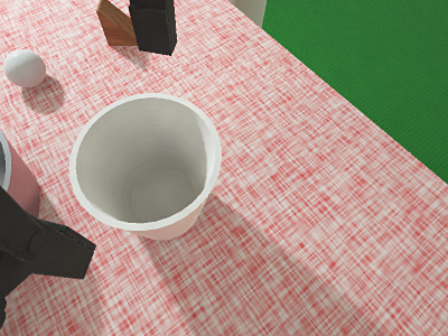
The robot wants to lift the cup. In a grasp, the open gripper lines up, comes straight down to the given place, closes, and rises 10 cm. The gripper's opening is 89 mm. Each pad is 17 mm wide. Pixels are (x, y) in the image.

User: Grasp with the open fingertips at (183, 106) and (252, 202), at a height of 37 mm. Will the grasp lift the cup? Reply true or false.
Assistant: false
